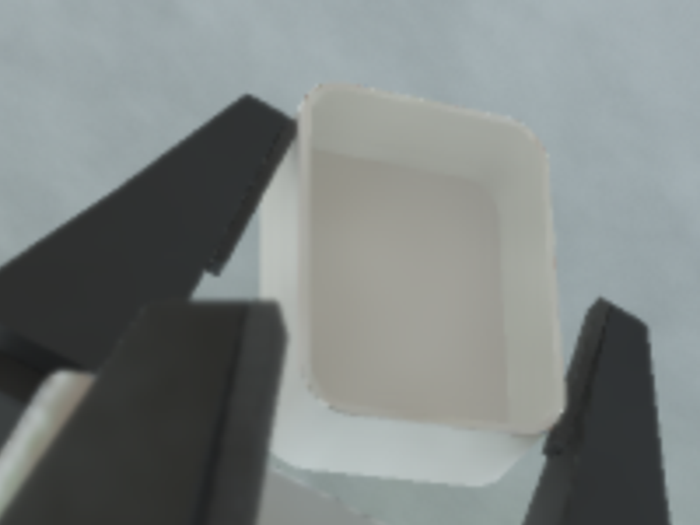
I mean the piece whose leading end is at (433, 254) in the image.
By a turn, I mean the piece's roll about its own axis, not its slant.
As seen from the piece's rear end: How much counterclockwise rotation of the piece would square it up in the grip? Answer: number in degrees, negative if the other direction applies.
22.6
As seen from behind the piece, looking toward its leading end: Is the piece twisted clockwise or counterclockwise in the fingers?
Clockwise
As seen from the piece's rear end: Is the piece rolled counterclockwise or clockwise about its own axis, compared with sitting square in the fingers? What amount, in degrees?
Clockwise, 22.6°
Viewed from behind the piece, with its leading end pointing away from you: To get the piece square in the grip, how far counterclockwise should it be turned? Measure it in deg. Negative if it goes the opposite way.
22.6
